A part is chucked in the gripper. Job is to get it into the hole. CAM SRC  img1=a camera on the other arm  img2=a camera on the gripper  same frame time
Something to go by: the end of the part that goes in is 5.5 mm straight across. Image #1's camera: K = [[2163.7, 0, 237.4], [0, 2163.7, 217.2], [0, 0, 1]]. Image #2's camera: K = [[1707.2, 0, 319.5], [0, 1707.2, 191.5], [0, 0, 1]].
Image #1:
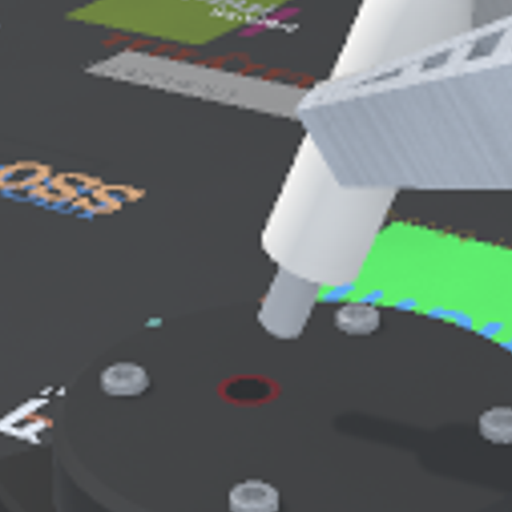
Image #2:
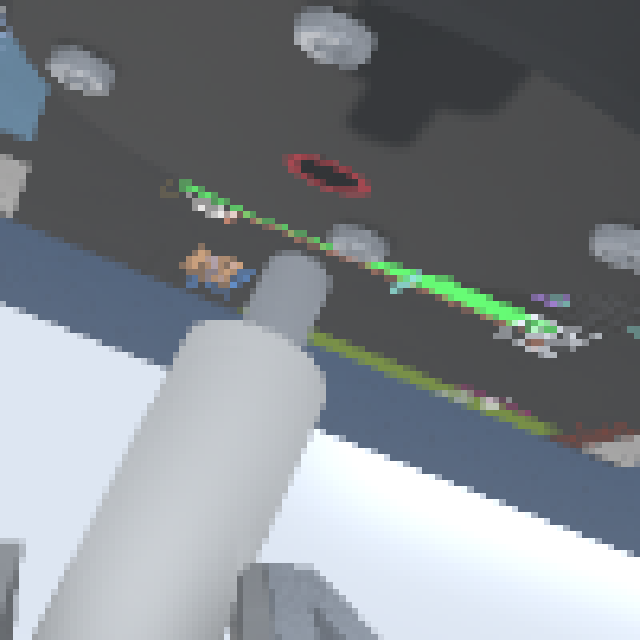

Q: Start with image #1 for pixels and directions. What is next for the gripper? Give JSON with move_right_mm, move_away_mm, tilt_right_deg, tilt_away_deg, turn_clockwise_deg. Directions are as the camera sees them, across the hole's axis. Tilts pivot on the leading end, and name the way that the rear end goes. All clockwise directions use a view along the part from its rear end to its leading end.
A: {"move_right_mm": -3.6, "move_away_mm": 2.4, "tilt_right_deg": -21, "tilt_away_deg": 5, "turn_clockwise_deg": 0}
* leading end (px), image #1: [277, 328]
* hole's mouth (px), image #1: [248, 390]
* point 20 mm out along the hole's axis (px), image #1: [247, 243]
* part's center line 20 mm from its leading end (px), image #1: [338, 192]
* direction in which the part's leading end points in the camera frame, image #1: [-0.35, 0.82, 0.46]
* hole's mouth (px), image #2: [327, 174]
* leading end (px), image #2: [303, 267]
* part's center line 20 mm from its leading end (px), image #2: [211, 461]
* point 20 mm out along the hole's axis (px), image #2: [249, 387]
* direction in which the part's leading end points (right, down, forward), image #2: [0.34, -0.71, 0.61]
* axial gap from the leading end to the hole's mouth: 9.7 mm
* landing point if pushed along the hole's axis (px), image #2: [341, 163]
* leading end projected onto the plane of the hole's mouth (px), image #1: [277, 399]
